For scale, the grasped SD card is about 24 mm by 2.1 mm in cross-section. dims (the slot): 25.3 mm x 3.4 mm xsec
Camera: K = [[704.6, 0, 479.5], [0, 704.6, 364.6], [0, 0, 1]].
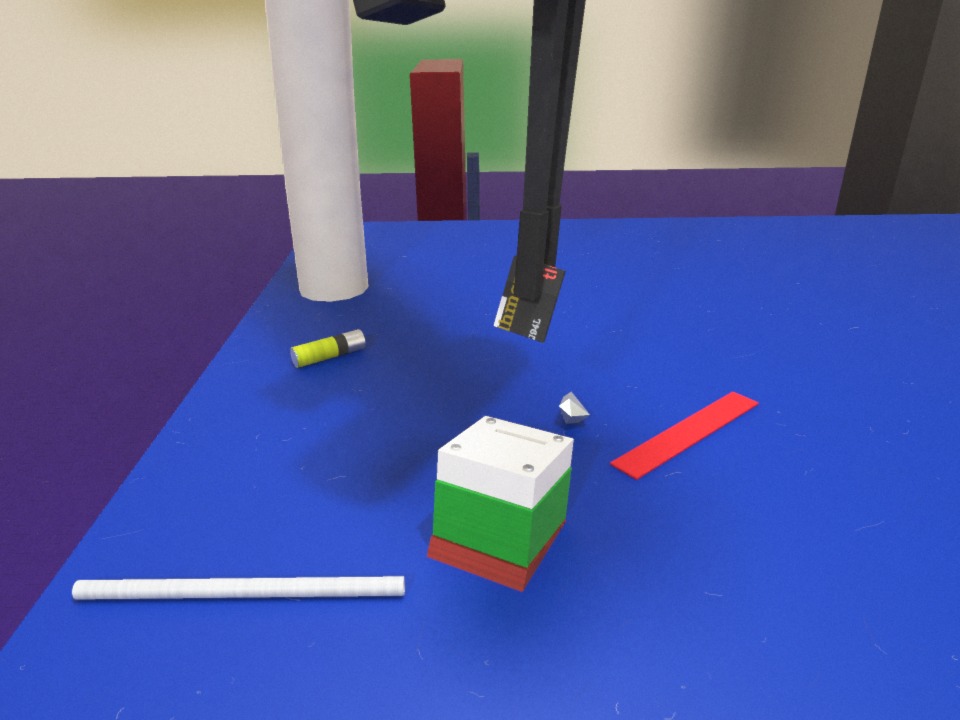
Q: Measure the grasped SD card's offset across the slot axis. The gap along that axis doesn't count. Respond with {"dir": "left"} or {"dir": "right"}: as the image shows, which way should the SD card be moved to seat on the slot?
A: {"dir": "right"}
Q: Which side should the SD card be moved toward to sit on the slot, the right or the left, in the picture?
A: right
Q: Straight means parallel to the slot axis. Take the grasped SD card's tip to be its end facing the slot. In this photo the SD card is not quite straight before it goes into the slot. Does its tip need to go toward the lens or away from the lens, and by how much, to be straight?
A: Away from the lens, 9°
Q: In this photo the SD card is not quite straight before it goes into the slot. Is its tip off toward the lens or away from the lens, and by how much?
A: Toward the lens, 9°
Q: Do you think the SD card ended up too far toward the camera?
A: No
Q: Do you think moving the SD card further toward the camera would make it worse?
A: No
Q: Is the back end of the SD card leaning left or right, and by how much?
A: Right, 11°
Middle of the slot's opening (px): (520, 436)
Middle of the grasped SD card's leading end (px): (518, 334)
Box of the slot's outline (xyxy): [493, 428, 547, 444]
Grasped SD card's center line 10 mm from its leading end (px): (525, 312)
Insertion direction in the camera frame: [-0.06, 0.94, 0.33]
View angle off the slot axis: 65°
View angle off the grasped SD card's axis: 82°
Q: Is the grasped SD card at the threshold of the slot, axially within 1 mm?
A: No
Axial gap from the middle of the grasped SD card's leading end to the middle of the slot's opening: 47.6 mm
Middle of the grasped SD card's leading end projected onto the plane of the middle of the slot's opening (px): (510, 433)
